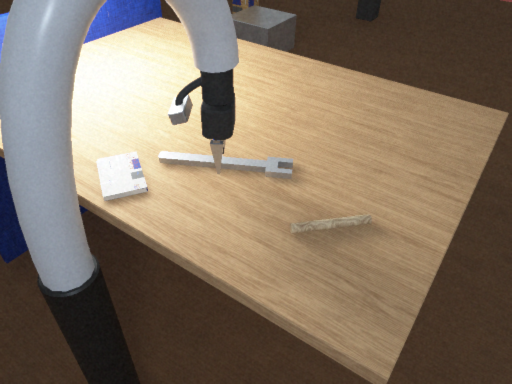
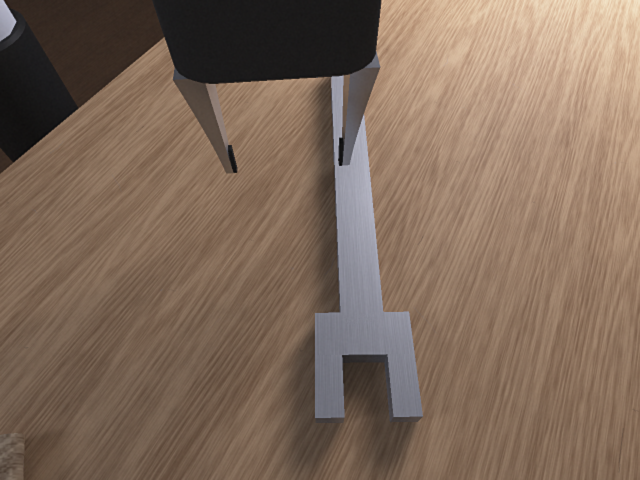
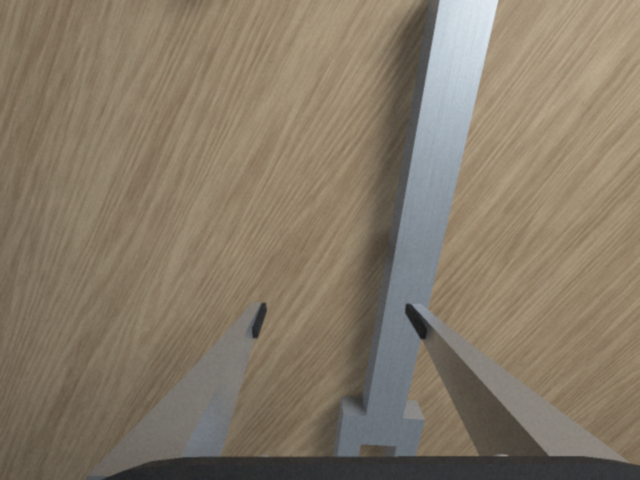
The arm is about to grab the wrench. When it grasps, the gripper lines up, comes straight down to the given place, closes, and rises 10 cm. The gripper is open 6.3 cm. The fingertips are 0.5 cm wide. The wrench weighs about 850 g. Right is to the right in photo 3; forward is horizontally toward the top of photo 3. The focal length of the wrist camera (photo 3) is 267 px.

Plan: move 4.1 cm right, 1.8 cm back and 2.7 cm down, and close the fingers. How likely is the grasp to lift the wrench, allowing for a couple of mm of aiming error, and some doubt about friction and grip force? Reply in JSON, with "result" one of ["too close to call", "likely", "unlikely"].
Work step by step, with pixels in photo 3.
Open fingertips: (348, 310) and (457, 311)
Their height above the table: 1.0 cm
Way in: clear.
The fingers overlap it by 0.4 cm from their tips.
Width at the pads: 2.3 cm
Once gripped, the pads press on it about 5° from head-on.
Weight: about 850 g
Center of mass: (401, 306), 0.3 cm horizontally from the middle of where it's gripped
The pads can hold that.
Answer: {"result": "likely"}

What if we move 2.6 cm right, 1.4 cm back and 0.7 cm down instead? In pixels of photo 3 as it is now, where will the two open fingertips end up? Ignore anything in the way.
(324, 325) and (450, 326)
